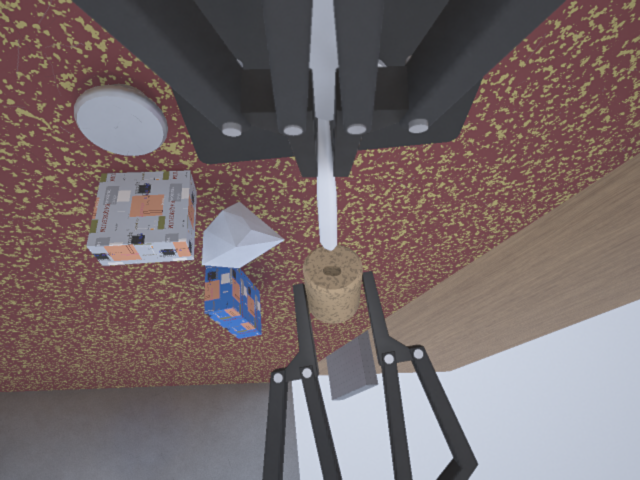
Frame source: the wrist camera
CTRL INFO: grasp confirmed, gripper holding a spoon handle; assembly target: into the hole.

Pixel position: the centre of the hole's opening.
(332, 270)

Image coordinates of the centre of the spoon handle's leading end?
(328, 247)

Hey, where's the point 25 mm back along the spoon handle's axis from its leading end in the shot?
(327, 211)

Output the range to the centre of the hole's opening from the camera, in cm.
20.4 cm

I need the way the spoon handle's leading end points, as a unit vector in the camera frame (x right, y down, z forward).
[0.04, 0.61, 0.79]

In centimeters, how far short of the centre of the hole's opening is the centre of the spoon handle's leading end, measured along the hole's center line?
2.47 cm

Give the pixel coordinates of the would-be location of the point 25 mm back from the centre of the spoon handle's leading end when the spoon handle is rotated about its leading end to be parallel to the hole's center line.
(327, 212)

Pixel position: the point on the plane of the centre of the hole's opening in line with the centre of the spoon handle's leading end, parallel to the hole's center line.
(329, 275)

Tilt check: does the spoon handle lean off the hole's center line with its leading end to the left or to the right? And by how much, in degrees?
0.5 degrees right

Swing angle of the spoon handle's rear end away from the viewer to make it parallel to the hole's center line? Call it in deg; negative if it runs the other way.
-0.7

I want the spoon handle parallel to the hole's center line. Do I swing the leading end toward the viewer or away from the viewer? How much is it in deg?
0.7 degrees away

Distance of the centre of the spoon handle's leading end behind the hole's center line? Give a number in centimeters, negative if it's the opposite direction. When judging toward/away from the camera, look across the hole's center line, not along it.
-0.27

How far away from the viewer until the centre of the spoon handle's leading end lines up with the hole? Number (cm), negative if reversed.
0.27

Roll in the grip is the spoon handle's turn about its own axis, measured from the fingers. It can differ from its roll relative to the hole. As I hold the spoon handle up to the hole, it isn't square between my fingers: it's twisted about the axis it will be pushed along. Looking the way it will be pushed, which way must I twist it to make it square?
Counterclockwise

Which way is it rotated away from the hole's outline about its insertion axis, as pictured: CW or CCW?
CW

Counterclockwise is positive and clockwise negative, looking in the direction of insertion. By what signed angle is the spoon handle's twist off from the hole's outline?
-22.4°

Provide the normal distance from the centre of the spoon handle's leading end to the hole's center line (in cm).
0.30
